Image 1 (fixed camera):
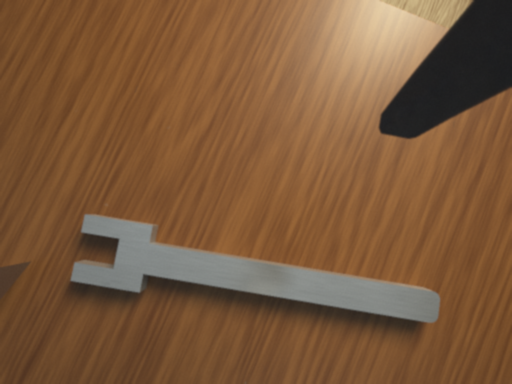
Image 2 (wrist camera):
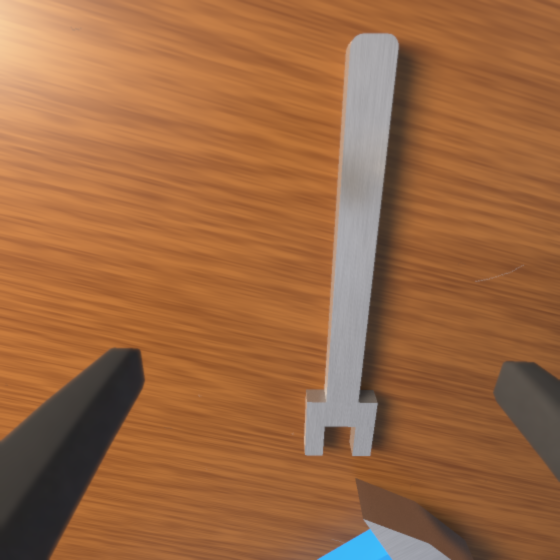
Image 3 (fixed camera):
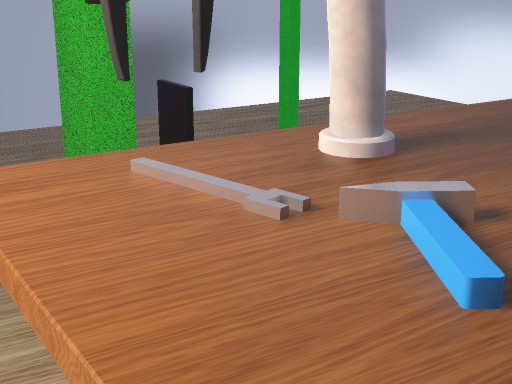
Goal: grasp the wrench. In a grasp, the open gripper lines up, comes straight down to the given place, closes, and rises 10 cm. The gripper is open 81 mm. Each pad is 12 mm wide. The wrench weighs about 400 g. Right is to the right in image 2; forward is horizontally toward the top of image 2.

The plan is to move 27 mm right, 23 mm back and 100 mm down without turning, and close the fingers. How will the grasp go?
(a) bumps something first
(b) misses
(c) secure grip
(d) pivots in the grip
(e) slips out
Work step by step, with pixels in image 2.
Open fingertips: (274, 279) and (435, 285)
Their height above the table: 8 mm
Way in: clear.
The fingers overlap it by 3 mm from their tips.
Width at the pads: 18 mm
Once gripped, the pads press on it head-on.
Weight: about 400 g
Center of mass: (348, 309), 16 mm horizontally from the middle of where it's gripped
The pads can hold that.
Answer: c

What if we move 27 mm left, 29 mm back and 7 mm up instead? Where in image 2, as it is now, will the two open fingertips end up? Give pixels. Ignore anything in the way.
(40, 479) and (372, 490)
